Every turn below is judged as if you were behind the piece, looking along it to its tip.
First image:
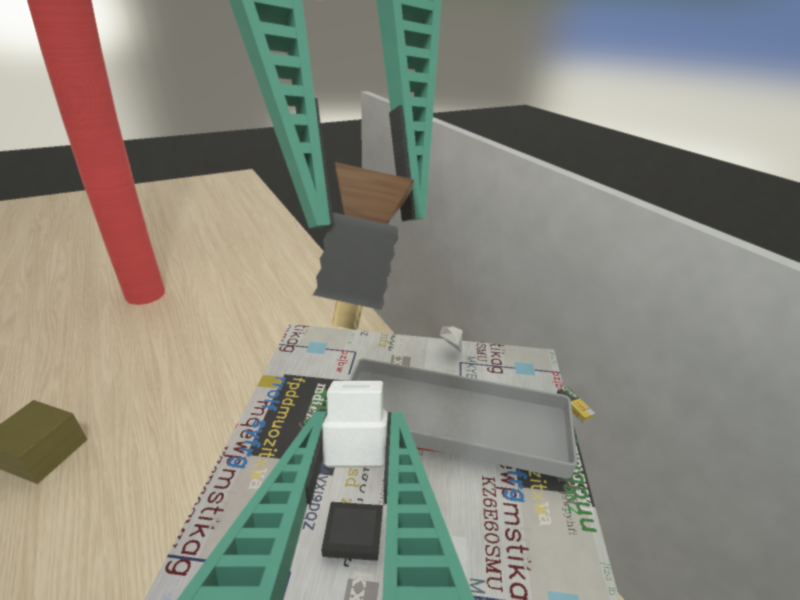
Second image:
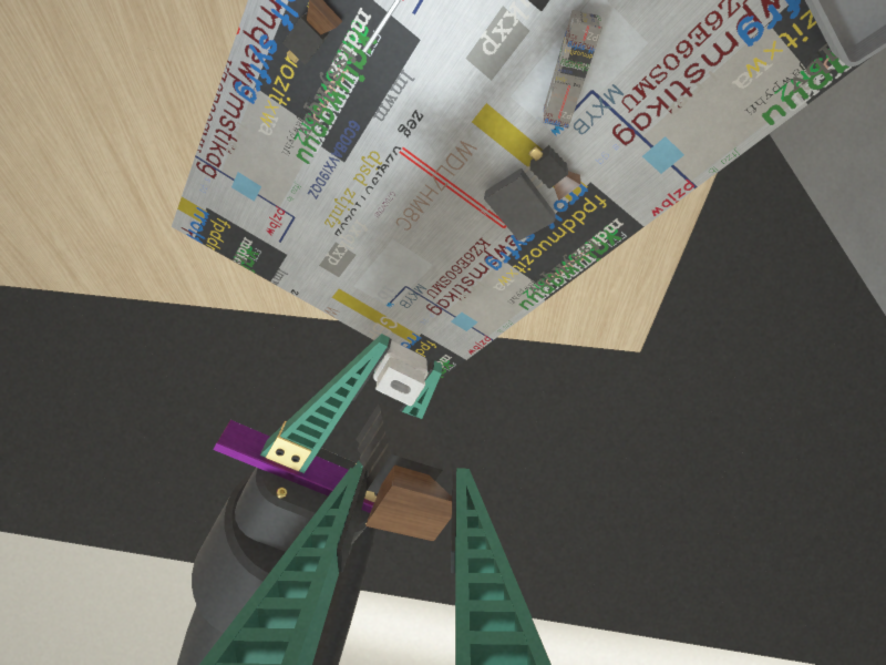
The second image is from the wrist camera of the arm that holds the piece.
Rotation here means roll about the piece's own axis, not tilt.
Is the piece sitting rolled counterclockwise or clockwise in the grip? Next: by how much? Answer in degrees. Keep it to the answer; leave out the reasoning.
clockwise, 33.4°
